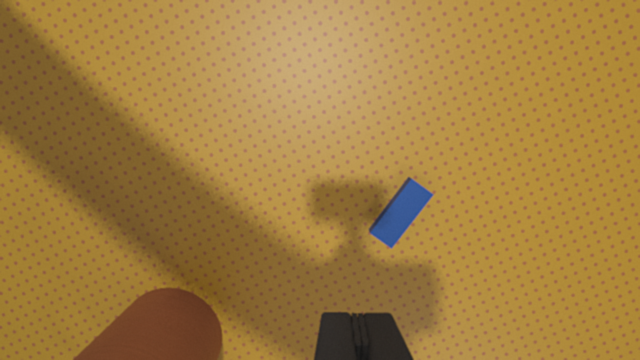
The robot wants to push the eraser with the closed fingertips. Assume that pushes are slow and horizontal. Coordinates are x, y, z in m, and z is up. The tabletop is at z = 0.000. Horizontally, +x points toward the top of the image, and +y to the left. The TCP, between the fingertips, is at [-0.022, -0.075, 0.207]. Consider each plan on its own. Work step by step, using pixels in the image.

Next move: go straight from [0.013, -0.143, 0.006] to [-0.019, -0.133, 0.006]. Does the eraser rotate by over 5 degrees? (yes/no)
Center of mass: [400, 212]
Path: [423, 160] to [409, 199]
Looking along the push, its line passes 0.003 m left of the center of mass.
That leaves almost no lever to turn it.
Answer: no

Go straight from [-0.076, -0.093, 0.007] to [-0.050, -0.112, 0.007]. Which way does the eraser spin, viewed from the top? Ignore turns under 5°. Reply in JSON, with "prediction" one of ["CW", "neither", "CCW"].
Center of mass: [400, 212]
Path: [358, 267] to [382, 236]
The line of the push goes through the center of mass.
That leaves almost no lever to turn it.
Answer: {"prediction": "neither"}

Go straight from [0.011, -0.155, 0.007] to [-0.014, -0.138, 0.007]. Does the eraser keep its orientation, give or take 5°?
Center of mass: [400, 212]
Path: [438, 163] to [415, 193]
The line of the push goes through the center of mass.
That leaves almost no lever to turn it.
Answer: Yes.

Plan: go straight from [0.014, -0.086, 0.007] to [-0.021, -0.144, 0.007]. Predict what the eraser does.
Center of mass: [400, 212]
Path: [351, 159] to [422, 202]
Looking along the push, its line passes 0.016 m left of the center of mass.
Pushing on the left turns it clockwise.
Answer: It slides, and turns clockwise by about 50° (seen from above).

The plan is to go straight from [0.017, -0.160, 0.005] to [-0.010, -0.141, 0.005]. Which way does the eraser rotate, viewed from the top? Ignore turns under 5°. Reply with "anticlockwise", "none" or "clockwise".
Center of mass: [400, 212]
Path: [445, 154] to [418, 188]
The line of the push goes through the center of mass.
That leaves almost no lever to turn it.
Answer: none

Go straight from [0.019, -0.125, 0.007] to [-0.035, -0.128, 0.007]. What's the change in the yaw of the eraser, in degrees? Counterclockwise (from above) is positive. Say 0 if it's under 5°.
Center of mass: [400, 212]
Path: [400, 151] to [402, 219]
Looking along the push, its line passes 0.002 m left of the center of mass.
The fingertip meets that side 50° from head-on, so it slides along it, and the force ends up left of the center of mass.
That turns it clockwise.
Answer: -36

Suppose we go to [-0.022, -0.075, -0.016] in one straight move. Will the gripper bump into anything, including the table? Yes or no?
Path of the gripper's tip: [356, 344] to [335, 197]
Height above the table: 0.207 m to -0.016 m
After 0.208 m, a finger hits the table at [338, 213].
Answer: Yes
